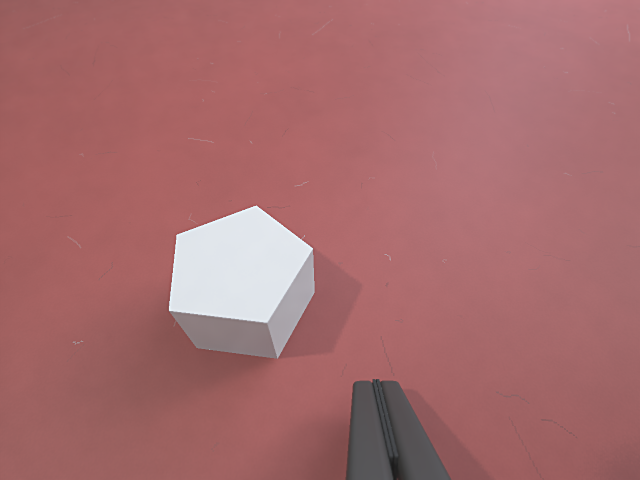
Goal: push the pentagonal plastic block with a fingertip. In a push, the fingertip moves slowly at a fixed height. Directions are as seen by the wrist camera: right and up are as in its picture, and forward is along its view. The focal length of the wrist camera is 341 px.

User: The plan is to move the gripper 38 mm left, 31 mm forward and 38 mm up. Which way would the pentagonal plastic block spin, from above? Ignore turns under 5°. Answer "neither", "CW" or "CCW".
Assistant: CCW
